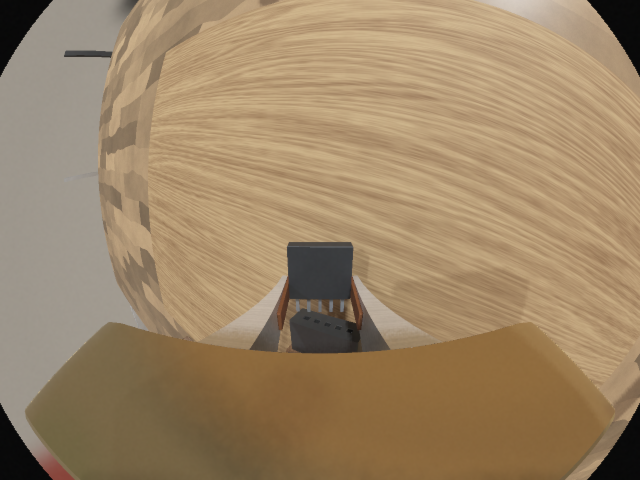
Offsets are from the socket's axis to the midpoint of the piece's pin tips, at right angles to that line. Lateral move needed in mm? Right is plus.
3.3 mm
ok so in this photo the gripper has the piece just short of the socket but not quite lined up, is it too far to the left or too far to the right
too far to the left
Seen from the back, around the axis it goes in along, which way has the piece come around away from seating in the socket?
Counterclockwise
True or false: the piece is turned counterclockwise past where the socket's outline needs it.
True
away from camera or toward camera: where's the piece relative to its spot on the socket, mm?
away from camera, 9.6 mm
